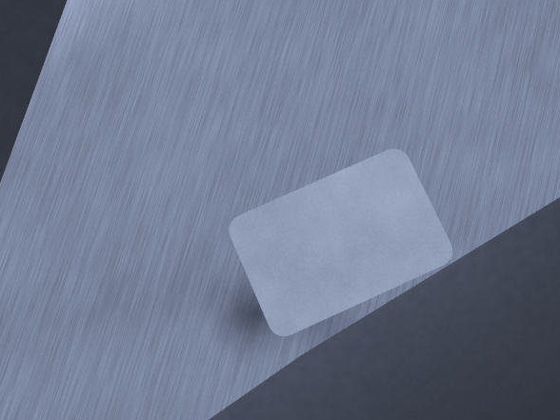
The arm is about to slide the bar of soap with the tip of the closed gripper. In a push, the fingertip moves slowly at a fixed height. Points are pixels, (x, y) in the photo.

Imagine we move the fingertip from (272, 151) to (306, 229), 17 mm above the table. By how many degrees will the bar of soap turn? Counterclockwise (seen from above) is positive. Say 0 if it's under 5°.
12
